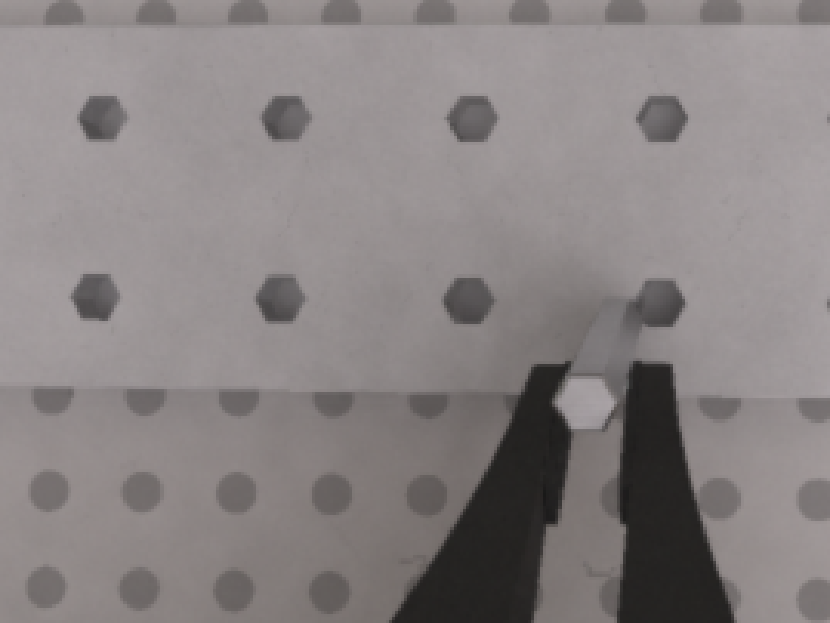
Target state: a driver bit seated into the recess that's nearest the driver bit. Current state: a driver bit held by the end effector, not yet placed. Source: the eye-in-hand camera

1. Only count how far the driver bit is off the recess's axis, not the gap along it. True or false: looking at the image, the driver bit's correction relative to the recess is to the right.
True
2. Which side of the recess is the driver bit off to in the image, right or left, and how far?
Left, 5.9 mm
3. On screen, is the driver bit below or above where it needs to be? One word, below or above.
below
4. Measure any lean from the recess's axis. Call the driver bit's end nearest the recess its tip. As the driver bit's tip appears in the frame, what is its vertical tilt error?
Tip tilted up
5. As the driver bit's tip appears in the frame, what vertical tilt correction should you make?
Tip tilted down
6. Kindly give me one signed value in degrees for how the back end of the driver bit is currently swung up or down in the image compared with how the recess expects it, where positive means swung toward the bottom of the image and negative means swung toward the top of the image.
+12°
